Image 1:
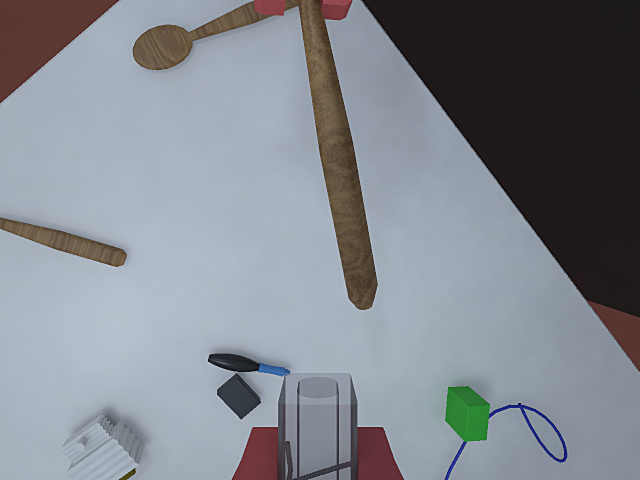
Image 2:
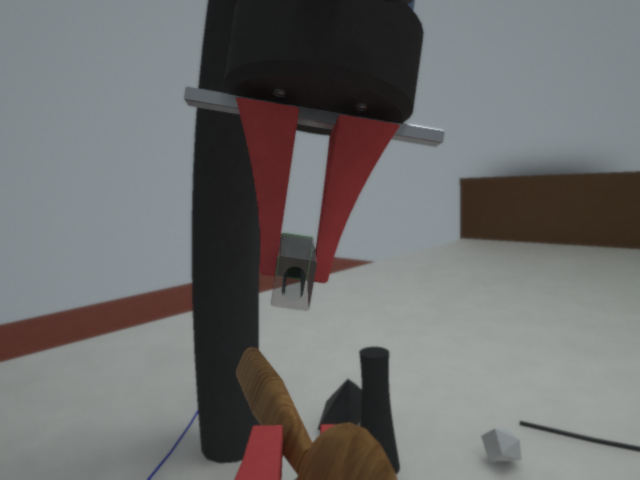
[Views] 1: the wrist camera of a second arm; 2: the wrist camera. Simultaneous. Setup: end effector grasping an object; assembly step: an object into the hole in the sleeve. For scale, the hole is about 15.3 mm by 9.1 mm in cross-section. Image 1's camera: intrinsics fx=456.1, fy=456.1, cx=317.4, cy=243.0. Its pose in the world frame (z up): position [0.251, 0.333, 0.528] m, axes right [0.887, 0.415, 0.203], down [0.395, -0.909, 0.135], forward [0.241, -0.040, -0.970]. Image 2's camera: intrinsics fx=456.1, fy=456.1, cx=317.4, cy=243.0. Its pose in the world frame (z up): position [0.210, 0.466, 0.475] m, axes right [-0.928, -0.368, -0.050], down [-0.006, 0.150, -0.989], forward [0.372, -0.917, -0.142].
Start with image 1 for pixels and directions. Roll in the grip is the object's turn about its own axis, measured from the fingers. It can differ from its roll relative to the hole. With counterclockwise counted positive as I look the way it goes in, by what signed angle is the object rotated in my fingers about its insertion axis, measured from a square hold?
-24°

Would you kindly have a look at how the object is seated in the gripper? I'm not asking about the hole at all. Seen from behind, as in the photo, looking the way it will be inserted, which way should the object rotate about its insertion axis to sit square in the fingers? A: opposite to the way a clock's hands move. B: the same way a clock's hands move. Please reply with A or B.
A

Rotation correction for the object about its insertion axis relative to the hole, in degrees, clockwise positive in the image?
-18

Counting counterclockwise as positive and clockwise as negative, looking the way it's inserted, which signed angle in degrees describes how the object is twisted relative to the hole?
-18°

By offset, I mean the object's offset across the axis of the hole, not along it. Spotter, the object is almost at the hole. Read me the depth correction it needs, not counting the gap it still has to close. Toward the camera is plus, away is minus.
+30.2 mm

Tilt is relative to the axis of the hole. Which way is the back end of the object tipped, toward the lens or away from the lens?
Toward the lens

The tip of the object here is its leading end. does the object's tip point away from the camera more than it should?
yes

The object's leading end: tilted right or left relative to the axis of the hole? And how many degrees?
10° right
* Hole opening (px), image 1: (317, 386)
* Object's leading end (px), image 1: (365, 303)
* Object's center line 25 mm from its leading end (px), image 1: (350, 221)
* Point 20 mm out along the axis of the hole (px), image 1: (317, 298)
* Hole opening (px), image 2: (293, 284)
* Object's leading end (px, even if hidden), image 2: (247, 362)
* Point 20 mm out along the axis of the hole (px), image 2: (292, 303)
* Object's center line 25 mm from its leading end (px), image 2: (257, 378)
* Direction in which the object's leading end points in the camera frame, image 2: [-0.28, 0.02, 0.96]
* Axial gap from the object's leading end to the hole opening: 1.50 cm
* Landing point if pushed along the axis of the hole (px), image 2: (251, 343)
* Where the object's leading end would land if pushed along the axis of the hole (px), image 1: (365, 354)

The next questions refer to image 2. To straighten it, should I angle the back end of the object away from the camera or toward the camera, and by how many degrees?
Away from the camera, 19 degrees

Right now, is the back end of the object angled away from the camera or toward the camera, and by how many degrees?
Toward the camera, 19 degrees

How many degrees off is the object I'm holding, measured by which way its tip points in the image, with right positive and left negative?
-12°

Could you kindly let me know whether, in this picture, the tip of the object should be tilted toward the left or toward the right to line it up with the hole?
The tip should be tilted toward the right.
